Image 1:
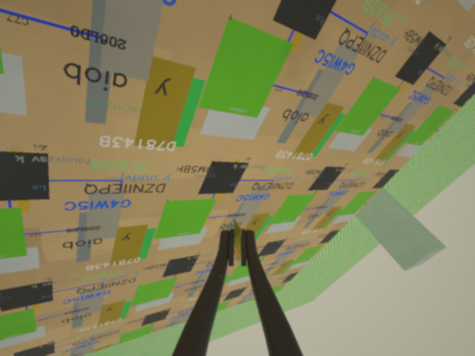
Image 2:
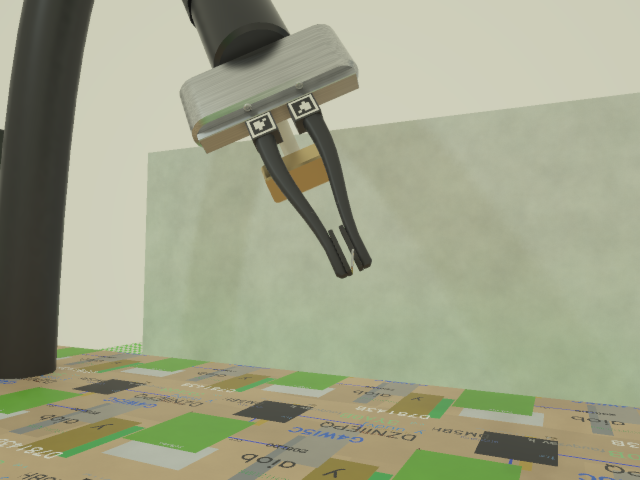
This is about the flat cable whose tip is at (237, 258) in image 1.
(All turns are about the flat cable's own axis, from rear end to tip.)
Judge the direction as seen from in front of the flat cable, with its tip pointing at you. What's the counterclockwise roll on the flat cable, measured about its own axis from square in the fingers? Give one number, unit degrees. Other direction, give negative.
-27
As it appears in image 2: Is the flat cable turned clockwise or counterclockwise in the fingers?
clockwise
